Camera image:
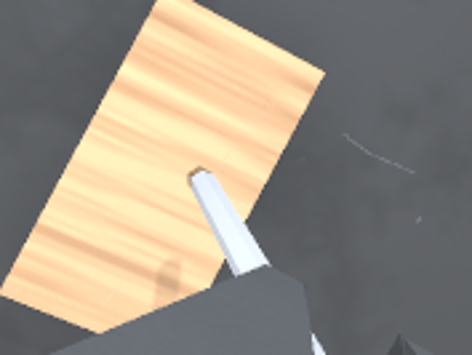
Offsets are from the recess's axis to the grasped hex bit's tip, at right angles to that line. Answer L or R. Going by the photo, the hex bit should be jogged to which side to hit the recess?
L
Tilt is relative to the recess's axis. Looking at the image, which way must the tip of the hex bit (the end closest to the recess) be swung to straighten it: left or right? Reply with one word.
right
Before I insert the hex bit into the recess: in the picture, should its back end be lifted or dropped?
Lifted
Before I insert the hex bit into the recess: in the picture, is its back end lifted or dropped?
Dropped
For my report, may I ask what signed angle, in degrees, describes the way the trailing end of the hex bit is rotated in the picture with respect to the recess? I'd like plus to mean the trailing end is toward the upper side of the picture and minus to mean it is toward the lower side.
-6°
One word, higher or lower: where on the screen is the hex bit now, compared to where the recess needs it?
higher
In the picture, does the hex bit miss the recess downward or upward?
It misses upward in the picture.
